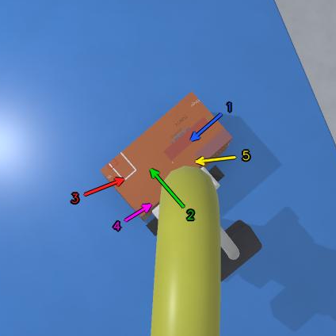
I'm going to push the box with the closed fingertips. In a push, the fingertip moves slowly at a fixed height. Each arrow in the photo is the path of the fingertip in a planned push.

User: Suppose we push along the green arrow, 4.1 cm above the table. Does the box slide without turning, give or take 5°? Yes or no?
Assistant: No
